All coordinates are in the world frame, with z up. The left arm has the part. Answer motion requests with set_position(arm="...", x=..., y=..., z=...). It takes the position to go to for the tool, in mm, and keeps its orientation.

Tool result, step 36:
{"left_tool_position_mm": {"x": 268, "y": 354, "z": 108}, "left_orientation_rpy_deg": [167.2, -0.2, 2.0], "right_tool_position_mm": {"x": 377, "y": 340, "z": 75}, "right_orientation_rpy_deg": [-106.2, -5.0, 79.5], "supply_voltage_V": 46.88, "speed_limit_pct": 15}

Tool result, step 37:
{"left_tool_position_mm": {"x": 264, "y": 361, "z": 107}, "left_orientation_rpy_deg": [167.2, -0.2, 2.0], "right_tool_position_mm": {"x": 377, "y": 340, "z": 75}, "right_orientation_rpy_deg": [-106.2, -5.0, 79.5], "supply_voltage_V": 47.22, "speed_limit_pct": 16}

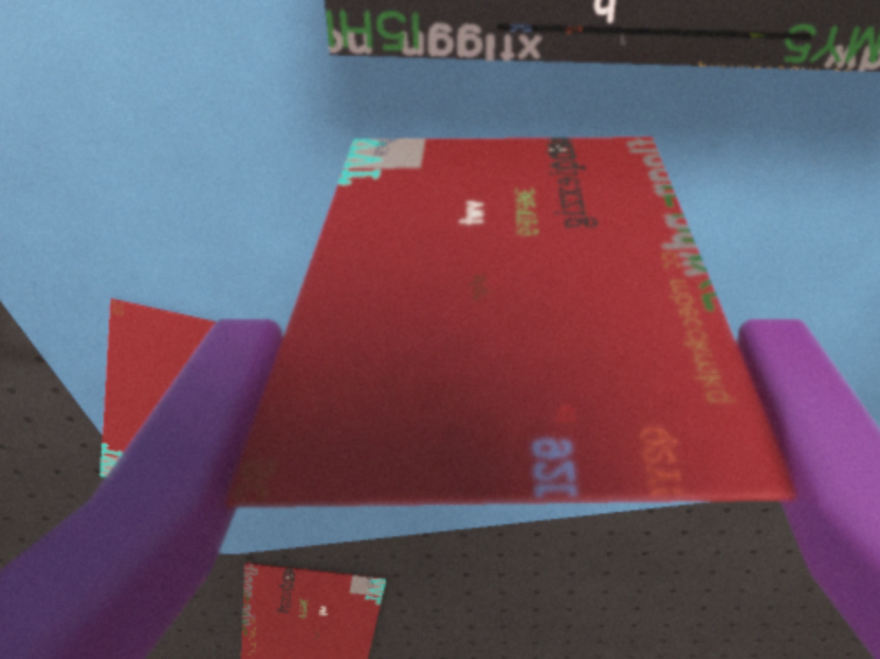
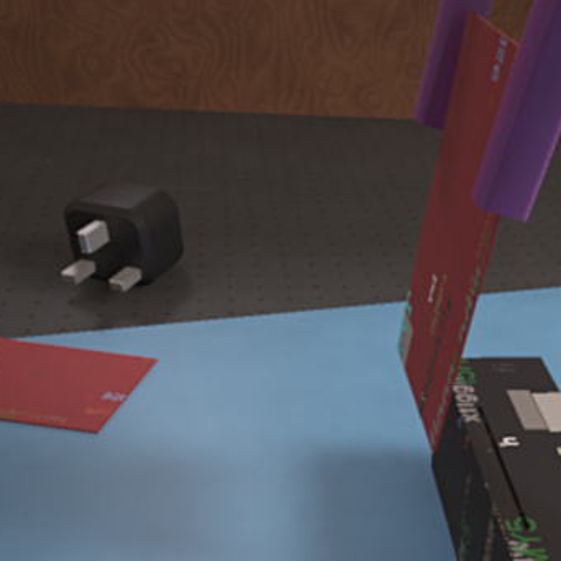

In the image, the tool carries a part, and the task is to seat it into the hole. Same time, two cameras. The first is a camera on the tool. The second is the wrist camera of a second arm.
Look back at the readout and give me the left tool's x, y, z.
{"x": 264, "y": 361, "z": 107}
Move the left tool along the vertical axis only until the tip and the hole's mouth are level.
set_position(arm="left", x=264, y=361, z=102)
